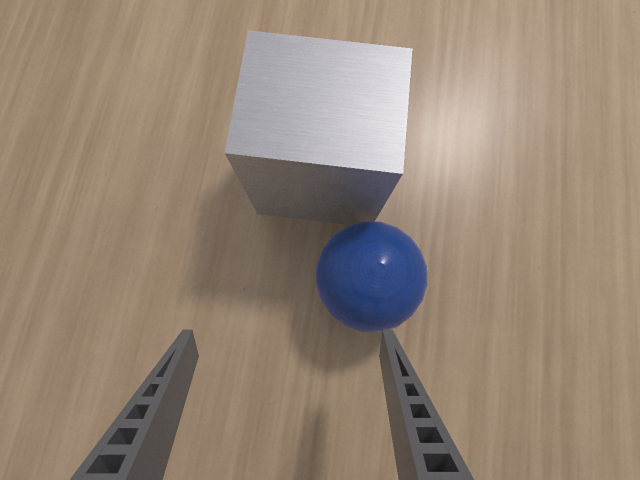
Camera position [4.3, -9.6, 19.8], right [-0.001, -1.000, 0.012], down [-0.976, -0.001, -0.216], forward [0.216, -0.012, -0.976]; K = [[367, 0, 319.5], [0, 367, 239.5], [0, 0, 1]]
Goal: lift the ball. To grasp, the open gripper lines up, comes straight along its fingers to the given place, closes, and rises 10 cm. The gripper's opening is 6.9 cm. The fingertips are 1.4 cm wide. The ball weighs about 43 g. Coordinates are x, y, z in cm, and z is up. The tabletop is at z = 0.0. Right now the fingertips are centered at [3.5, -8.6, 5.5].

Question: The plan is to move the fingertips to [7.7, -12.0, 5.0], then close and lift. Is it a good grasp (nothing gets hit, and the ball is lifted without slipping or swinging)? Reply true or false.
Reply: false
